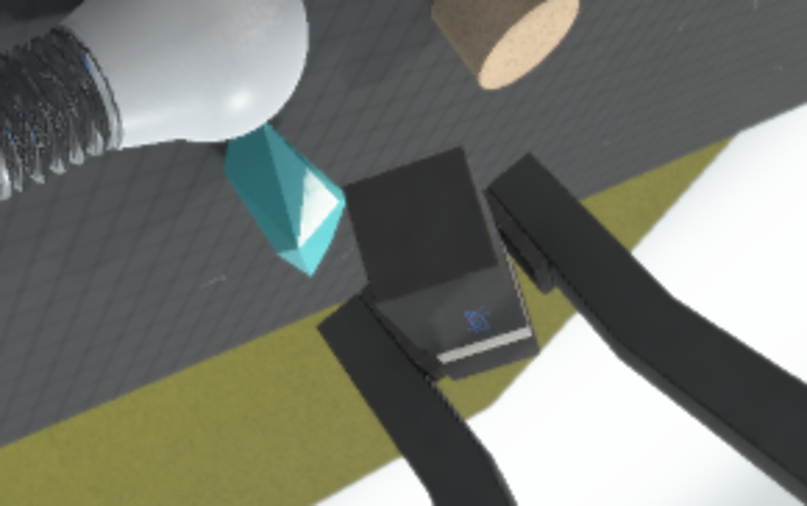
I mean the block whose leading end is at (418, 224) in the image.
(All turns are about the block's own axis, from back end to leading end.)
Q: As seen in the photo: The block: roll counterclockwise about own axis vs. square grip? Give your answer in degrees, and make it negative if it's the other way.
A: -22
